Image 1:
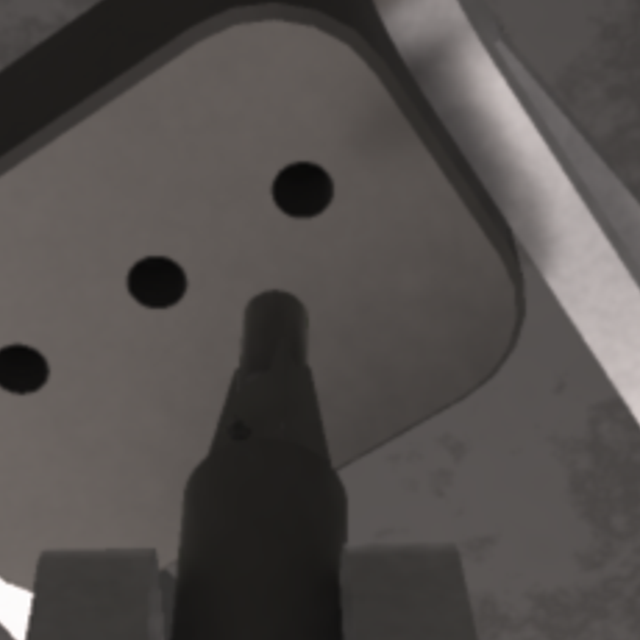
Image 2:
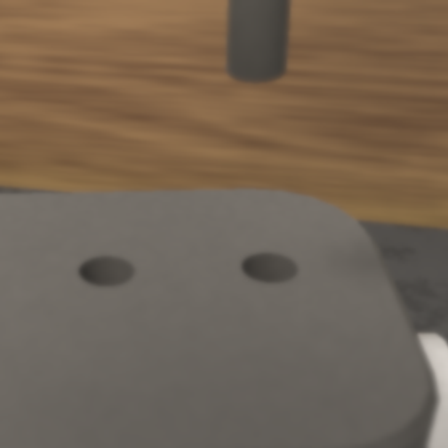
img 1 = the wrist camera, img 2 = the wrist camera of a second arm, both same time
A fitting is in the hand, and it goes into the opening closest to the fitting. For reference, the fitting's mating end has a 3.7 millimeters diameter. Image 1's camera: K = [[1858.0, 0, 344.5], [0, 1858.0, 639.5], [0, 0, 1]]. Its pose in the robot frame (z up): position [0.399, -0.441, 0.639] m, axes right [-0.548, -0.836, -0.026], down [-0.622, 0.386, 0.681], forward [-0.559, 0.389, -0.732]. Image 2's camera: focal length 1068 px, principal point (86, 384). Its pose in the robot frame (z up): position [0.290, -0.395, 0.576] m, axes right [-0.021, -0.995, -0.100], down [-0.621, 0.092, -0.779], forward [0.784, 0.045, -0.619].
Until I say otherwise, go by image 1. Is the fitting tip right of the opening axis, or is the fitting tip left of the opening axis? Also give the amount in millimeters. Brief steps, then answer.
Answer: Tip at (275, 317), opening at (302, 190)
Gap along the axis ≈ 14.0 mm
Pushed straight in, it lands at (270, 202)
Its miss has a component of 33.0 px left
Scale that way ≈ 15.95 px/mm
Offset = 33.0 / 15.95 = 2.1 mm
Answer: 2.1 mm left
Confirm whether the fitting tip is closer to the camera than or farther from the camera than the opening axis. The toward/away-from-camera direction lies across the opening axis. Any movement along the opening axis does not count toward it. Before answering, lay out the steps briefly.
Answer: Image 1: tip at (275, 317), opening at (302, 190)
Image 2: tip at (256, 72), opening at (269, 267)
Let g be the gap along the axis, d the offset away from image 1's camera, and s the offset to the right in image 1
s ≈ -2.1 mm
In image 1 it looks 6.9 mm out along the axis: 0.45 g + 0.89 d + 0.02 s = 6.9
In image 2 it looks 11.9 mm out along the axis: 0.85 g - 0.5 d - 0.17 s = 11.9
Solving: g = 14.0 mm, d = 0.7 mm
Answer: Farther
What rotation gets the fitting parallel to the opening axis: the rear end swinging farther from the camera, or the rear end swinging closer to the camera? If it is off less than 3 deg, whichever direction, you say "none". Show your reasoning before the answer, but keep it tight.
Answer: Tip at (275, 317)
20 mm back along its center line: (264, 526)
If it were straight, that would be at (285, 527)
The difference has a component of 2.2 px closer to the camera
At about 16.41 px/mm, that's 2.2 / 16.41 = 0.1 mm
Its rear end leans asin(0.1 / 20) = 0° that way
Answer: none
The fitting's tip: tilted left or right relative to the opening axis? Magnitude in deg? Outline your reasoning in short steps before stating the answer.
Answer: Tip at (275, 317)
20 mm back along its center line: (264, 526)
If it were straight, that would be at (285, 527)
The difference has a component of 20.8 px left
At about 20.47 px/mm, that's 20.8 / 20.47 = 1.0 mm
Its rear end leans asin(1.0 / 20) = 3° that way, so its tip points right
Answer: 3 deg right
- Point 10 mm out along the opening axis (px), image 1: (308, 269)
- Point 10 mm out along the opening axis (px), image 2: (284, 135)
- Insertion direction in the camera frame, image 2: [0.01, 0.78, 0.63]
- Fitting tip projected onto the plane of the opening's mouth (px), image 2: (238, 264)
